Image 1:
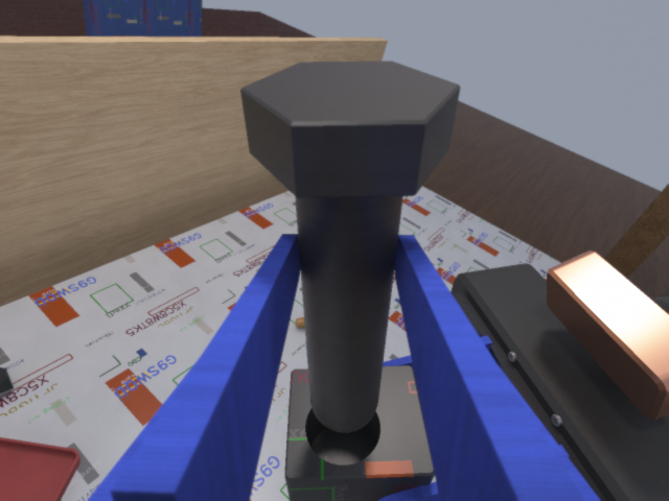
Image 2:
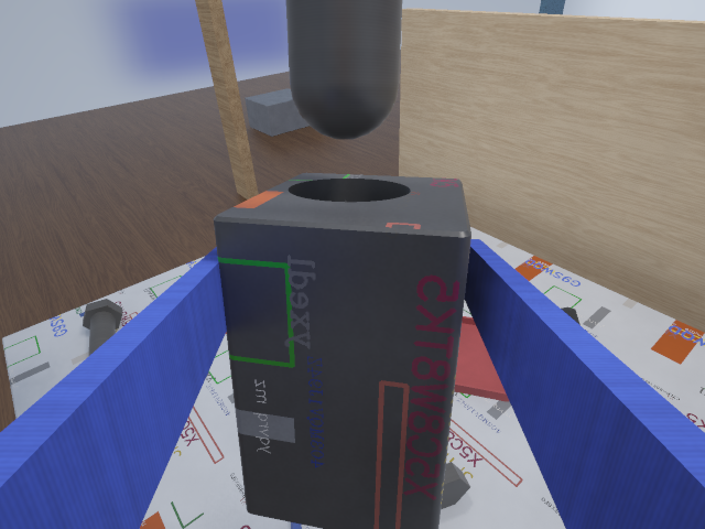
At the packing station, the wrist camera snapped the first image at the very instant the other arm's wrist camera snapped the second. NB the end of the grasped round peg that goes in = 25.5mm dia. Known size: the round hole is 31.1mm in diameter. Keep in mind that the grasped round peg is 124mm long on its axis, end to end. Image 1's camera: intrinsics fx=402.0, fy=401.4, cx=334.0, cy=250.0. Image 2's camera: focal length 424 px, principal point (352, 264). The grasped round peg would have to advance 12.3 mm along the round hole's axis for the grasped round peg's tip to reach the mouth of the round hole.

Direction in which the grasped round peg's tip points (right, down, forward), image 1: [0.00, 0.78, 0.63]
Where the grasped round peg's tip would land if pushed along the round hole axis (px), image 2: (344, 188)
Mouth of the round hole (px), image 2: (349, 188)

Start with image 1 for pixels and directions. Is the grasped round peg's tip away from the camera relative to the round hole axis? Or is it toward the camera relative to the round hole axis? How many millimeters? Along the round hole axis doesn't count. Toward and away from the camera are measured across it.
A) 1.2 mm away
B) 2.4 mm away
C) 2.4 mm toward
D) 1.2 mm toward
D

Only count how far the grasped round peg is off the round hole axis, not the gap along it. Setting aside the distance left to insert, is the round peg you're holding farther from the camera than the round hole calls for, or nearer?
Nearer
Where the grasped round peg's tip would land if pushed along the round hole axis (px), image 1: (343, 428)
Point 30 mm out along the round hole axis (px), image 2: (349, 58)
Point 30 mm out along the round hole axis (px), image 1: (343, 384)
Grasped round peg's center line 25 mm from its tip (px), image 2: (344, 22)
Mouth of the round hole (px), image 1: (342, 425)
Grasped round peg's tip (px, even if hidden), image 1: (343, 413)
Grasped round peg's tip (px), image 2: (344, 138)
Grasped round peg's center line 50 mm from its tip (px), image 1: (345, 329)
